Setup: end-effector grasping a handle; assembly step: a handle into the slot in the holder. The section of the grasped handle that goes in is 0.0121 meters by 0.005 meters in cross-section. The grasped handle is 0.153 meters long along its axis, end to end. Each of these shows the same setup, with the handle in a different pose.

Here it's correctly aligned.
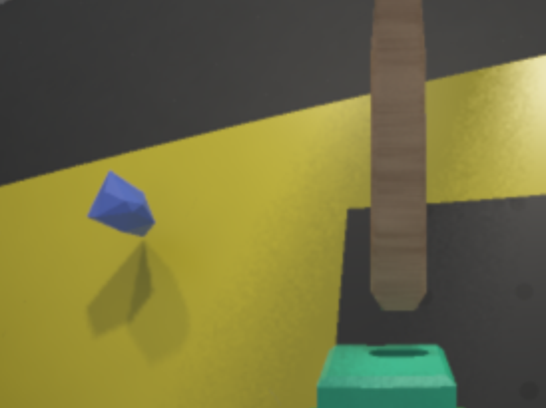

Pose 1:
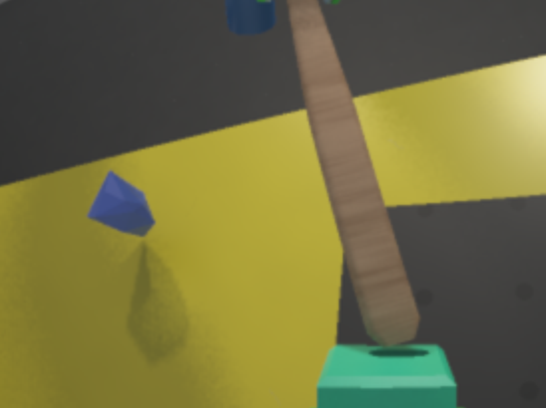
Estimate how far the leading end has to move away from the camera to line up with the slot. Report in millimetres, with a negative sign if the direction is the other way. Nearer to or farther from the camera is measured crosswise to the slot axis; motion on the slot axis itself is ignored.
0.4

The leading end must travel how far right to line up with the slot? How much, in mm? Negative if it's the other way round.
0.0

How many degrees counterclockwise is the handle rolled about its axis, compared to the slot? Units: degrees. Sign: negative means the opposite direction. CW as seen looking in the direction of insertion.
8

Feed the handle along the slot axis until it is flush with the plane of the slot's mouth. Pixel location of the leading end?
(399, 353)

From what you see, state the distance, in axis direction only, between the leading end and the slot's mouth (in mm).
2.4

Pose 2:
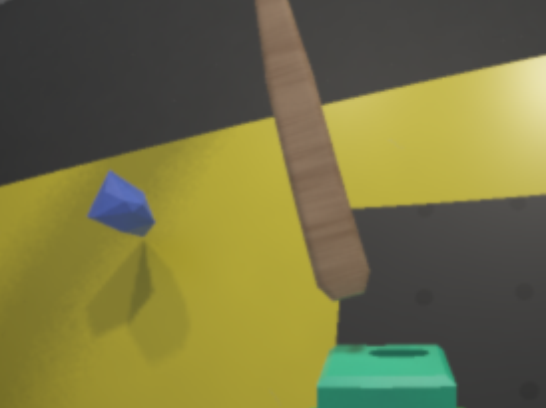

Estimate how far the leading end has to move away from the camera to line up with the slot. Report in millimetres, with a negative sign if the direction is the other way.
0.1

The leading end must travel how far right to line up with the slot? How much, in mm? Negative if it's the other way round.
10.9

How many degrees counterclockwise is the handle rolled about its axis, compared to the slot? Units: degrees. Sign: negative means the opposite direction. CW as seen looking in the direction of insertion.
1

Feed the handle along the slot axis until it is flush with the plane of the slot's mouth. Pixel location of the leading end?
(349, 353)

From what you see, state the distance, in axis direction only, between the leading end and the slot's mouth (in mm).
13.0

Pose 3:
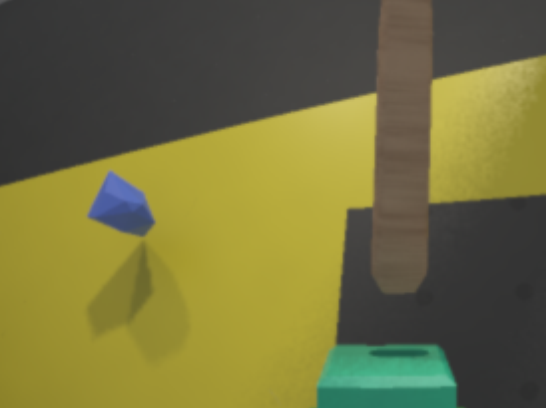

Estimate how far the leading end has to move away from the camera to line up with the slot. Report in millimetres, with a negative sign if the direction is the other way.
1.8

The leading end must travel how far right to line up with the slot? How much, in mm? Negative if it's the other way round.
0.0

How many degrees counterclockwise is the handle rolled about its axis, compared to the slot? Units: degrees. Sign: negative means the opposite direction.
15

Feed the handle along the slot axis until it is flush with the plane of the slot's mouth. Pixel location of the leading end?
(399, 355)

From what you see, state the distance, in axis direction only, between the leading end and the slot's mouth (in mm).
14.3

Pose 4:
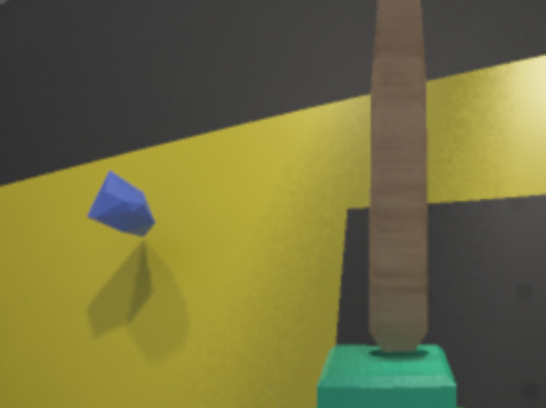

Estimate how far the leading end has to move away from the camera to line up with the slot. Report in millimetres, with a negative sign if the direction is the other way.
4.8

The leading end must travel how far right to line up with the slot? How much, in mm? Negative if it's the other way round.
0.1

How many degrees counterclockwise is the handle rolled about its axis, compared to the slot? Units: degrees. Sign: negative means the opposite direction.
5

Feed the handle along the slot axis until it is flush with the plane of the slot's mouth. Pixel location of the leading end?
(398, 359)

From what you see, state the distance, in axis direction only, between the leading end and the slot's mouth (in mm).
2.1

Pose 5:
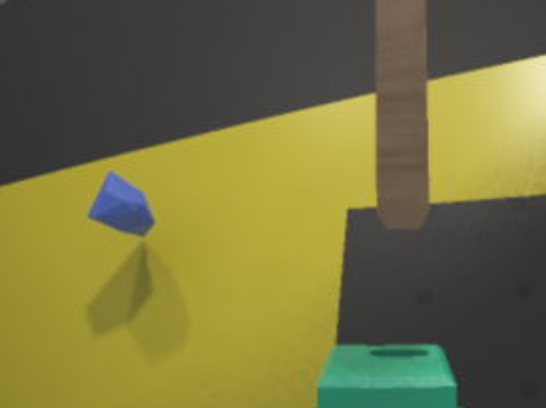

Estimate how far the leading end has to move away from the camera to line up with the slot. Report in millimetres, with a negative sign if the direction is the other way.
-1.7

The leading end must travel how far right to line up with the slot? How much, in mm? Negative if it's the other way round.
-0.9

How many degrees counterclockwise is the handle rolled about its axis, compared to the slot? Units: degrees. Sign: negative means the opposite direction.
-22

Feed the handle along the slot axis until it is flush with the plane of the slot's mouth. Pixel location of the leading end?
(403, 350)

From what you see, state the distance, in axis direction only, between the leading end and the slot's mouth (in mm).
27.7

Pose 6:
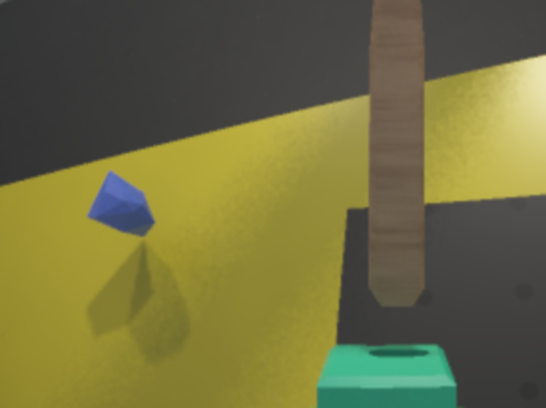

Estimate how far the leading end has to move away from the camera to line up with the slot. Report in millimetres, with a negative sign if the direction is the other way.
0.0

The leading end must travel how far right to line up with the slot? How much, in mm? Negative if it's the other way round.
0.4

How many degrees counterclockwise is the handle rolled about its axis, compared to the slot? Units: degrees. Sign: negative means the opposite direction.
0

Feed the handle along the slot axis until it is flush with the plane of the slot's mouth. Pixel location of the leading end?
(397, 353)

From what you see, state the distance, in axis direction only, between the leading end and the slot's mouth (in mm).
11.0

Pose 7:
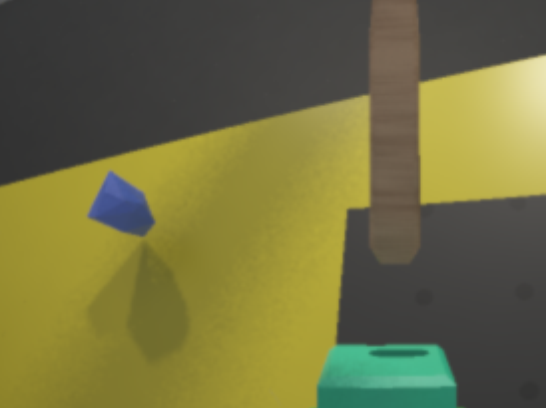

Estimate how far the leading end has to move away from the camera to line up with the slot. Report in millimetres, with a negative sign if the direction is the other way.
-11.9

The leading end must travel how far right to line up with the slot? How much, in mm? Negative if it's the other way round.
0.9

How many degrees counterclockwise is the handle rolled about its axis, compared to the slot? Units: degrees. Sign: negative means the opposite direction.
-4

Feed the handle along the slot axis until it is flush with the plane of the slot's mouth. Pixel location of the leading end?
(395, 339)

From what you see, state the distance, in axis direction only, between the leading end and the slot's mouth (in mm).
18.9
